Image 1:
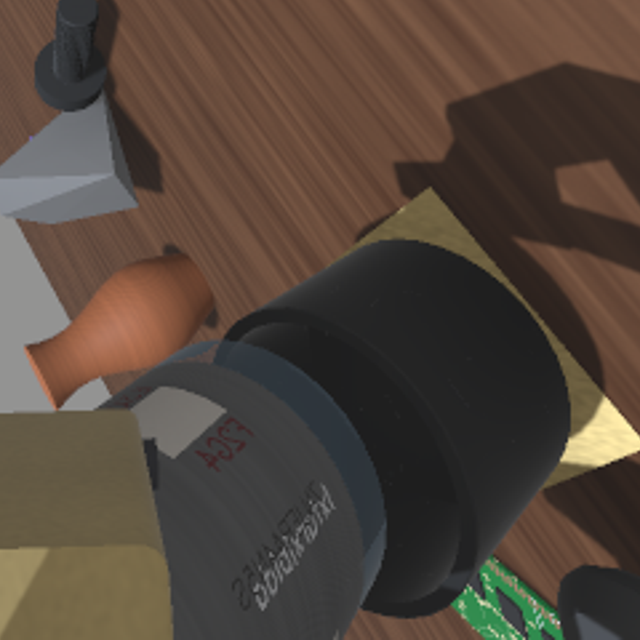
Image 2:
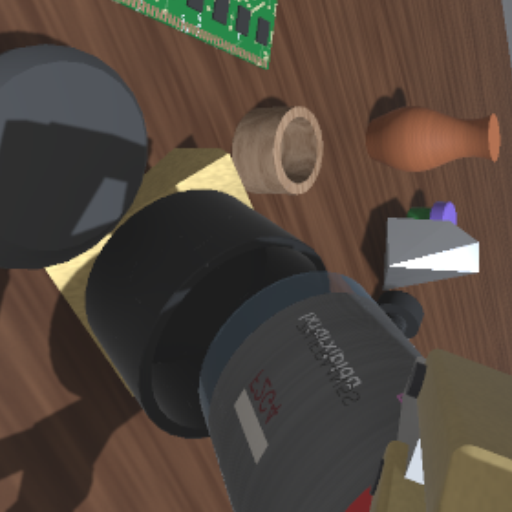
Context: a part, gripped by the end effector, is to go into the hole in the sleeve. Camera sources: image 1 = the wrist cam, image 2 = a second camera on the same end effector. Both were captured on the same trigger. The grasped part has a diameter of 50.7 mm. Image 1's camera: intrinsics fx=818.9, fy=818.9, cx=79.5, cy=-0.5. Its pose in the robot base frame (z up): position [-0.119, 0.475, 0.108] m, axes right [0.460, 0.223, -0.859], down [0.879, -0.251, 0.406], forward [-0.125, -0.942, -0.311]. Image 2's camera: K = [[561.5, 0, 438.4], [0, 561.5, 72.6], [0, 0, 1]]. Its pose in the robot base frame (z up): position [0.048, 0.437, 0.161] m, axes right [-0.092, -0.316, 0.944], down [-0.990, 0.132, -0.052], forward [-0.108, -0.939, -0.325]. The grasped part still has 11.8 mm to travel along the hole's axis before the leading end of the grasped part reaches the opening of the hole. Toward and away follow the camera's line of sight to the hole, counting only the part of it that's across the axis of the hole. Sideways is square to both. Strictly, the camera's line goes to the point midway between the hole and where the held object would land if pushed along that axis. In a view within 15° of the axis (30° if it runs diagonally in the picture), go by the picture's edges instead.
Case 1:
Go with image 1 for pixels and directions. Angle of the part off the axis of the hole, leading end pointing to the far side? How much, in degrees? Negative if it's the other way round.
11.9
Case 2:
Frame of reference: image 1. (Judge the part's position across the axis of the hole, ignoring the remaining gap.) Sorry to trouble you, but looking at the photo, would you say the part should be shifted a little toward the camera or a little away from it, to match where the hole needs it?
toward
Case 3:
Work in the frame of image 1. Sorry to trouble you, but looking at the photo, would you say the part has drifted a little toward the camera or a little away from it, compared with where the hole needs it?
away
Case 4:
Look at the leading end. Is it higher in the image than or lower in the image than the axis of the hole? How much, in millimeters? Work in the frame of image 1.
Higher, 6 mm
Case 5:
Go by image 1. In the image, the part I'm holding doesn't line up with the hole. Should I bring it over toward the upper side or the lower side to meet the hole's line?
lower
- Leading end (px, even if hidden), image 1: (254, 471)
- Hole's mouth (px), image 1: (324, 457)
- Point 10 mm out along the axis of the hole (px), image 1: (295, 483)
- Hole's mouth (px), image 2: (247, 335)
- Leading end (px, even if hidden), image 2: (293, 352)
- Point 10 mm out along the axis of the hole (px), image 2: (265, 352)
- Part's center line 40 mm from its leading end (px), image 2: (354, 460)
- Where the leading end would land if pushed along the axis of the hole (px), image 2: (271, 332)
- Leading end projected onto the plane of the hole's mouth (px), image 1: (290, 442)
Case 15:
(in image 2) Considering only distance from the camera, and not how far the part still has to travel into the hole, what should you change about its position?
Move it closer to the camera
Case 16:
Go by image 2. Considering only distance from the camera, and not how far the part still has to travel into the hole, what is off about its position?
It is too far from the camera
